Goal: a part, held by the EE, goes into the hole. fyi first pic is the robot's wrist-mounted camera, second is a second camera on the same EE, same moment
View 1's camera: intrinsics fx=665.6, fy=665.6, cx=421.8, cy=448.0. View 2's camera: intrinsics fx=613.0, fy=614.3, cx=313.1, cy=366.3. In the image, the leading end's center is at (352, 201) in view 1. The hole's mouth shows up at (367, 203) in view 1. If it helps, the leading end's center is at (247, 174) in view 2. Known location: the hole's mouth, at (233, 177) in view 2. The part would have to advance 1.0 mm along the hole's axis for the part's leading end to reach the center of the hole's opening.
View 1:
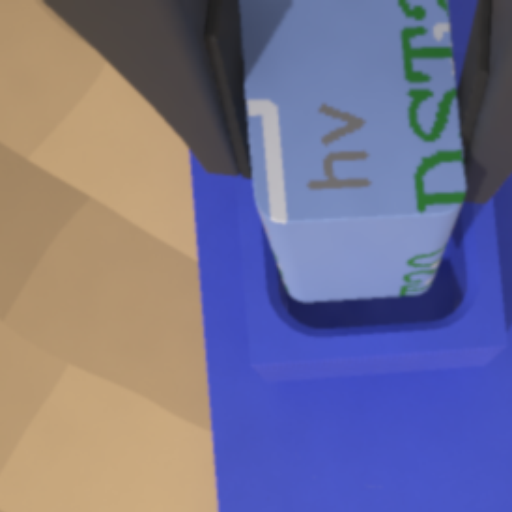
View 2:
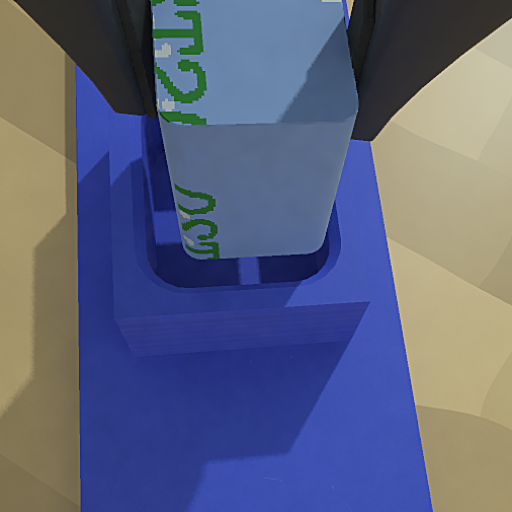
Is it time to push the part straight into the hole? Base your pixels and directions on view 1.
Yes. It's lined up and straight, so slide it straight in.

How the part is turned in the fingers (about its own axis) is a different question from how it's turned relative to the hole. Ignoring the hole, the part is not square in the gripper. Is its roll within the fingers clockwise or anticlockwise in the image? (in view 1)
Anticlockwise

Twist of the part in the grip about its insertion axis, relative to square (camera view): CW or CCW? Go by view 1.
CCW
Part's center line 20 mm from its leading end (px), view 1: (352, 142)
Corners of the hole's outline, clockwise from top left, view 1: (260, 89), (450, 83), (473, 316), (281, 329)
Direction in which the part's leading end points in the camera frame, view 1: [-0.10, 0.05, 0.99]
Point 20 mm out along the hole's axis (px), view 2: (232, 100)
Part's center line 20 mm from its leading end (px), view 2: (248, 96)
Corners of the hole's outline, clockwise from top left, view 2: (137, 85), (308, 82), (335, 274), (146, 286)
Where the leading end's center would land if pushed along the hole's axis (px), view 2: (247, 177)
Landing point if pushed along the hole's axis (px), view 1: (352, 203)
